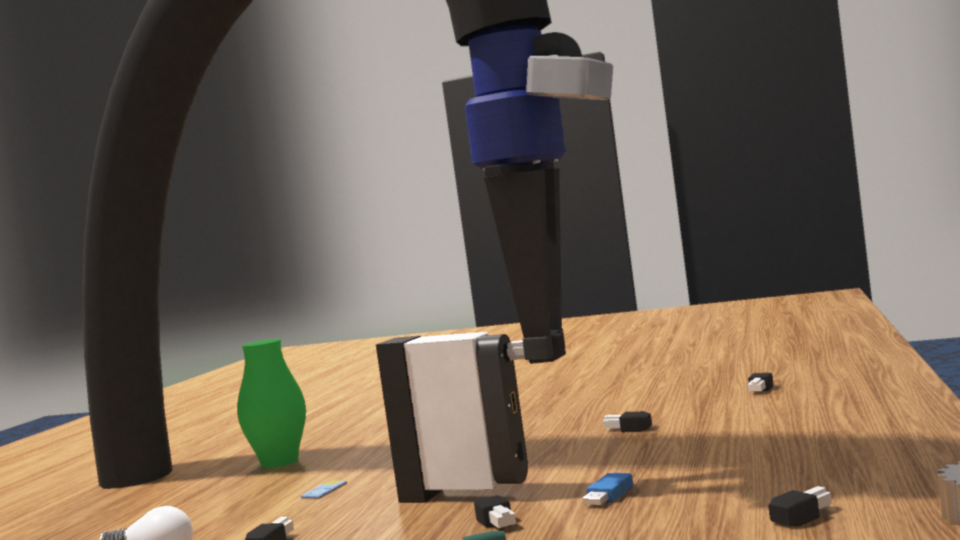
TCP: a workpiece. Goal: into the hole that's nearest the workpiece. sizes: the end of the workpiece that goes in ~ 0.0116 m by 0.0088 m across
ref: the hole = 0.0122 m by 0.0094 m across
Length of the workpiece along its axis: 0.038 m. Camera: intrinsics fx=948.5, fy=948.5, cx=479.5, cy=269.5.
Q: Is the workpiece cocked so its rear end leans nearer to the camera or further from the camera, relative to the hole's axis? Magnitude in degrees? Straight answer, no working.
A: nearer, 2°
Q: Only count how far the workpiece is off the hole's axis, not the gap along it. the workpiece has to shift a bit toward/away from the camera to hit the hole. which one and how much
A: toward, 3.2 mm
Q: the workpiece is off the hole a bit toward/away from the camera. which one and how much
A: away, 3.2 mm
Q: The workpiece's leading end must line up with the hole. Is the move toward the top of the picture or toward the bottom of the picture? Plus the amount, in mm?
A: down, 1.0 mm
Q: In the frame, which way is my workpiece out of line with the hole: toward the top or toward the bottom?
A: top
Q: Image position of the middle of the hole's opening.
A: (506, 352)
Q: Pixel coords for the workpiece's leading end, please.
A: (510, 350)
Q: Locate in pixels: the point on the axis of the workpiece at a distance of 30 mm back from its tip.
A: (551, 346)
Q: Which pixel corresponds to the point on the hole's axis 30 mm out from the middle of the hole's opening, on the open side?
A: (548, 349)
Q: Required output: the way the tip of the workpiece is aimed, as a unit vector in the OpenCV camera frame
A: [-0.88, 0.13, 0.45]
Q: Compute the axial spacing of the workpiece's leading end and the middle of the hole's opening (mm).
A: 1.3 mm
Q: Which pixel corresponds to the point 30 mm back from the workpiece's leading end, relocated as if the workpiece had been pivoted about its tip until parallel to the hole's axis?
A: (551, 348)
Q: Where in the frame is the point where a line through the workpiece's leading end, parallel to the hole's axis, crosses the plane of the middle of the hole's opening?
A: (508, 351)
